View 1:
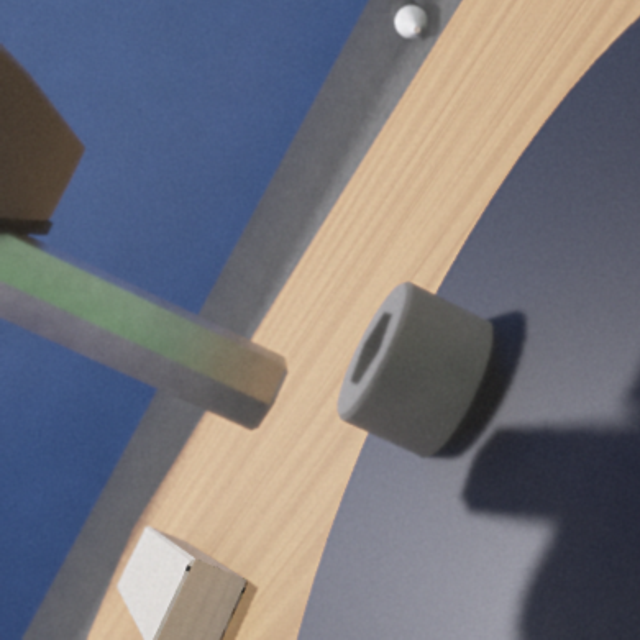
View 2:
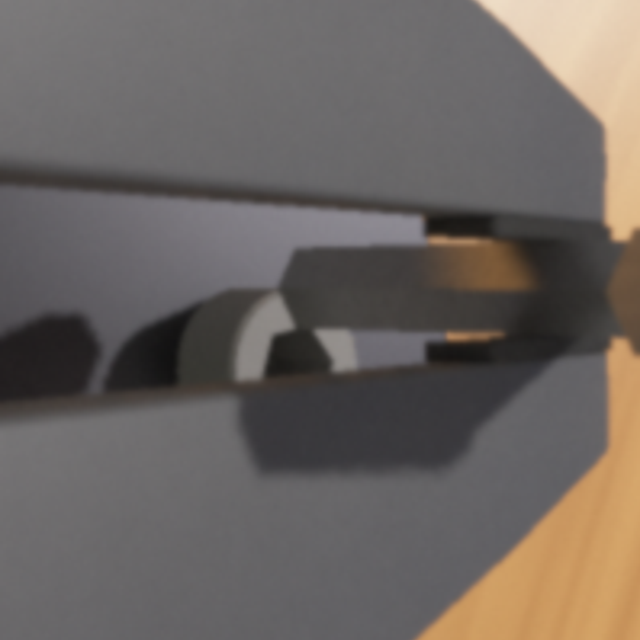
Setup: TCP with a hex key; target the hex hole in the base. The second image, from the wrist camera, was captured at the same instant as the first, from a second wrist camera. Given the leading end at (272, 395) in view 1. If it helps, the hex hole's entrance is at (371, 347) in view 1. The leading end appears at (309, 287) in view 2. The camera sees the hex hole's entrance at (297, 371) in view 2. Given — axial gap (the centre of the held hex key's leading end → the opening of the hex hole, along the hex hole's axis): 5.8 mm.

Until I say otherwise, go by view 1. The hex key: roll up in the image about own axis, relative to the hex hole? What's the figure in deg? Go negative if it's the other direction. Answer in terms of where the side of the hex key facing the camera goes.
-10

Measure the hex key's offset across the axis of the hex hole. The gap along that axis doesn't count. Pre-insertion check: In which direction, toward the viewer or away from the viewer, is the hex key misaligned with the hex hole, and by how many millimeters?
Toward the viewer, 1.7 mm

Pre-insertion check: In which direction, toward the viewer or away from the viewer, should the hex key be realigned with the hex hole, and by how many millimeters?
Away from the viewer, 1.7 mm
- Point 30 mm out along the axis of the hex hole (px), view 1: (24, 181)
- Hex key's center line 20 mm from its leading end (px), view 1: (32, 283)
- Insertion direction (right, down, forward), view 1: [0.85, 0.45, 0.27]
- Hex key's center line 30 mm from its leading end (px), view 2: (601, 288)
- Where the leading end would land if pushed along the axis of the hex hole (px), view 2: (265, 288)
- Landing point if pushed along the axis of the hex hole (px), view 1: (338, 425)
